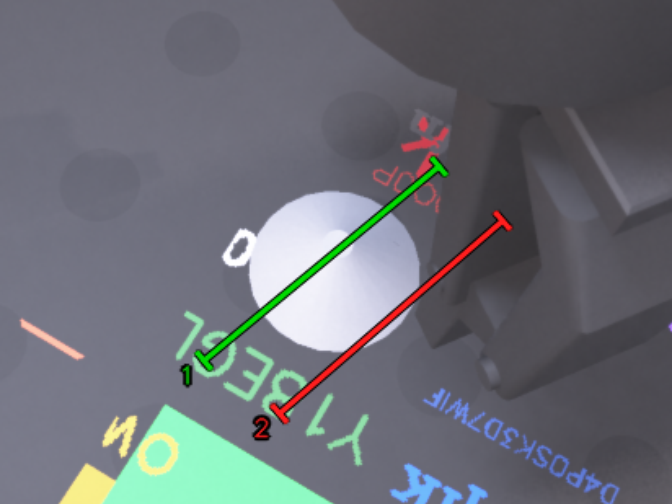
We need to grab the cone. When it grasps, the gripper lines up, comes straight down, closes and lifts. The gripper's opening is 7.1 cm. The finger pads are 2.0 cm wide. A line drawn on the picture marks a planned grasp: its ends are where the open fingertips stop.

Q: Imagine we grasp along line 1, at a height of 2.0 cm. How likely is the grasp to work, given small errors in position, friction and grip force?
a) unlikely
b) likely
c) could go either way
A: a
